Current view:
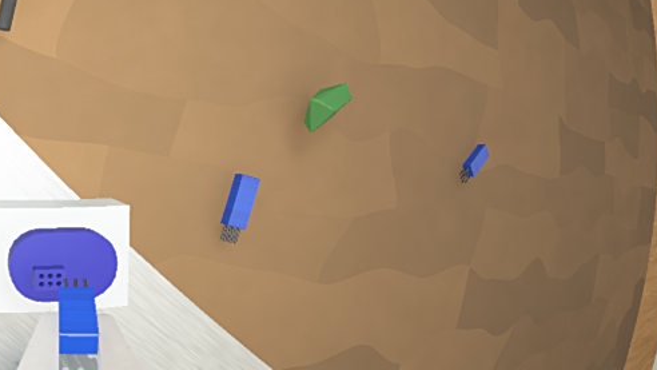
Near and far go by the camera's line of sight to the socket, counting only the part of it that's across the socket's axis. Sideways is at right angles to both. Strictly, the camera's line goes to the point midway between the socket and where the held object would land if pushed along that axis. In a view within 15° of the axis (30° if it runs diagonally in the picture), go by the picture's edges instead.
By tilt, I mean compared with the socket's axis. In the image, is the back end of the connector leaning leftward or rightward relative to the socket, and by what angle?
Leftward, 17°
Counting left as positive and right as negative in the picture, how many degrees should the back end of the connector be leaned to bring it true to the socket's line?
-17°
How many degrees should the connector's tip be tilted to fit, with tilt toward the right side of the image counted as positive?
-17°
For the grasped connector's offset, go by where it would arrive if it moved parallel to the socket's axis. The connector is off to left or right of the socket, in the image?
Right
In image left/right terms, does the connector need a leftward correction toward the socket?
Yes
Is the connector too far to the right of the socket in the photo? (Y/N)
Y
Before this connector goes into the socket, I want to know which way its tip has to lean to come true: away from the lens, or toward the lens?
Away from the lens
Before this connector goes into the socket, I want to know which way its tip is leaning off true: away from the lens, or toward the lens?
Toward the lens
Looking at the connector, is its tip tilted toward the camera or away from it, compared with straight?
toward
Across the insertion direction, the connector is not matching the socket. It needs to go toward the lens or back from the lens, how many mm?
Back from the lens, 1 mm.
